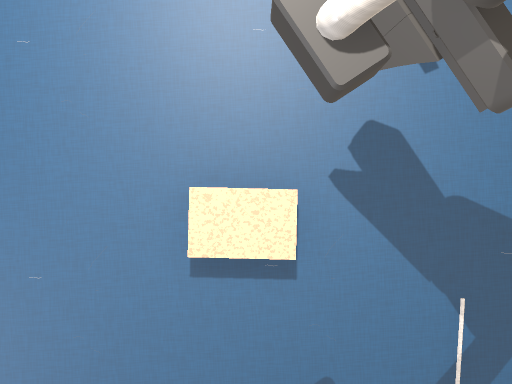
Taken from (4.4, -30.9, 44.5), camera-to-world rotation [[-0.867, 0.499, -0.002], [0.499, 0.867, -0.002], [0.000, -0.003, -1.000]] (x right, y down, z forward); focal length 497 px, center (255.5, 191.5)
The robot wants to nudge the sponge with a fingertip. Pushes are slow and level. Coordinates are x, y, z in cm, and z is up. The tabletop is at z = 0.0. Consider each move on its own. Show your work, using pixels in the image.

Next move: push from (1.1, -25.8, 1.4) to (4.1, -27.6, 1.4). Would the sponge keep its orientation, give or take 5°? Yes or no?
Center of mass: (242, 222)
Path: (318, 225) to (278, 224)
Looking along the push, its line passes 0.1 cm left of the center of mass.
That leaves almost no lever to turn it.
Answer: Yes

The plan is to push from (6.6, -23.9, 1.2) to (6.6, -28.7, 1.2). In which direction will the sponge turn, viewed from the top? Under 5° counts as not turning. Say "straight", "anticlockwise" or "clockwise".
Center of mass: (242, 222)
Path: (274, 275) to (247, 227)
Looking along the push, its line passes 0.1 cm right of the center of mass.
The fingertip meets that side 30° from head-on, so it slides along it, and the force ends up right of the center of mass.
That turns it counterclockwise.
Answer: anticlockwise
